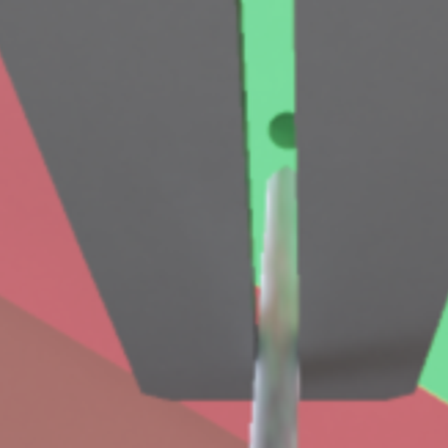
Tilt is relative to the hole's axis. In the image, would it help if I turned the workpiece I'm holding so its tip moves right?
Yes
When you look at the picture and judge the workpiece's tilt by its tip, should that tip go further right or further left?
The tip should go further right.
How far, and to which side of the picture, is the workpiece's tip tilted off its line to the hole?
3° to the left
